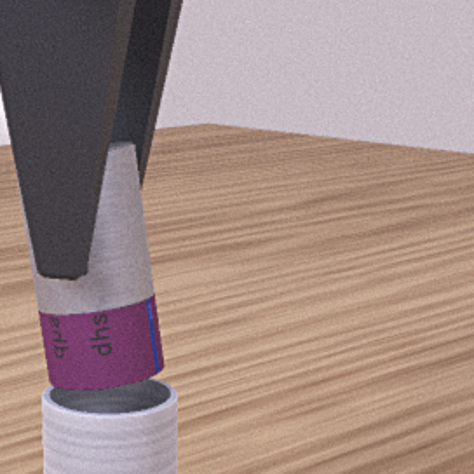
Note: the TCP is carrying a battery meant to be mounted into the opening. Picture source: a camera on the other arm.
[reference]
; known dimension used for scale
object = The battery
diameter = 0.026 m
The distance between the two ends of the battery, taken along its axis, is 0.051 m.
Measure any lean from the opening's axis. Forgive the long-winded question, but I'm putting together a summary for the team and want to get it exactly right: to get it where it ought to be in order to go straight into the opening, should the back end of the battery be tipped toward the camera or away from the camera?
Toward

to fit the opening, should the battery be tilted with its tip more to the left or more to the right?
left

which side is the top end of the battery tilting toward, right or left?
left

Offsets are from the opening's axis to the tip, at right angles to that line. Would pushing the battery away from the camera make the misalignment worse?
Yes

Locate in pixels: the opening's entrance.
[110, 393]

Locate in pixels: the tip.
[107, 374]

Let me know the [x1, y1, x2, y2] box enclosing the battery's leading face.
[49, 359, 164, 391]

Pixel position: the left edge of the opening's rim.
[49, 394]

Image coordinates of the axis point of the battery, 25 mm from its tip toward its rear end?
[91, 265]

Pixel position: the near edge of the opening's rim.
[110, 413]

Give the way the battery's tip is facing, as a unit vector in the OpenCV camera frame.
[0.14, 0.96, 0.23]

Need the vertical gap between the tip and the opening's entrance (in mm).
2.8 mm

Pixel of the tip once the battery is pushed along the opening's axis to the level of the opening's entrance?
[107, 386]
